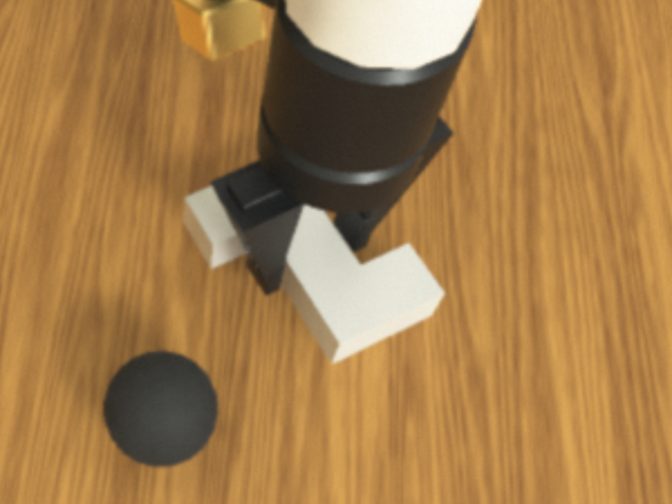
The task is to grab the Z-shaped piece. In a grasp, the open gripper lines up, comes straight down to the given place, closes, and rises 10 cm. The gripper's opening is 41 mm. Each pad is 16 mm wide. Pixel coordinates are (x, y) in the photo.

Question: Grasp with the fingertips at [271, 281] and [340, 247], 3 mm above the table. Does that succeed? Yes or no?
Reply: Yes
